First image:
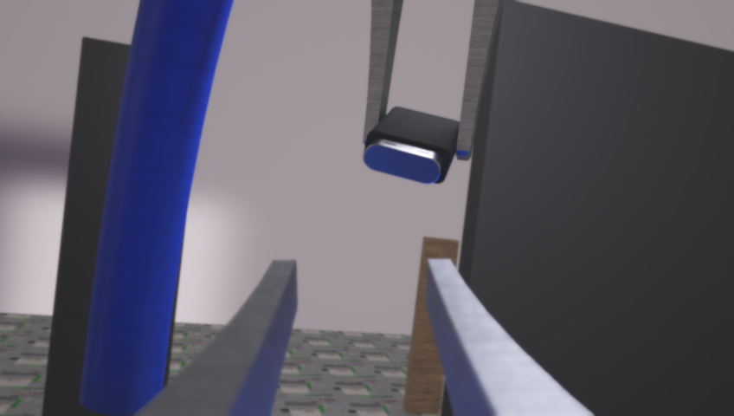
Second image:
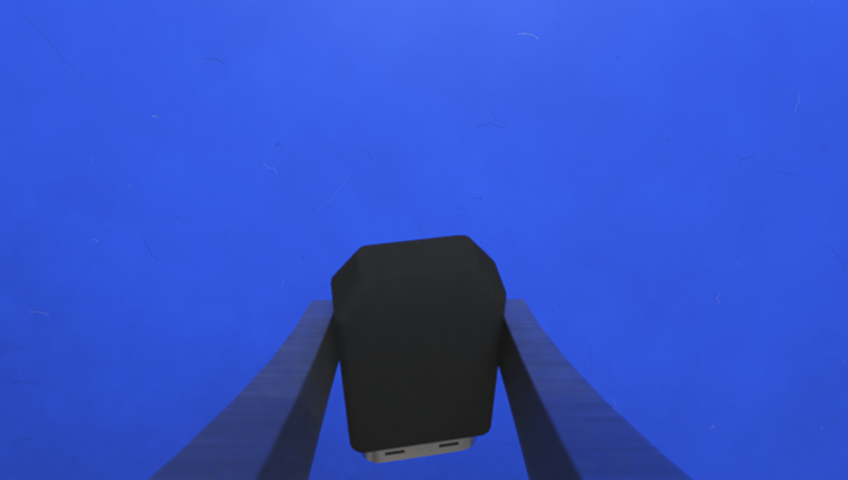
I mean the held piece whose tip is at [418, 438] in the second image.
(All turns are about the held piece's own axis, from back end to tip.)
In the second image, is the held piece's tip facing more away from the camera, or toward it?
away
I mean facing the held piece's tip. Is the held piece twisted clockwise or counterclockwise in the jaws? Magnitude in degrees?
clockwise, 9 degrees
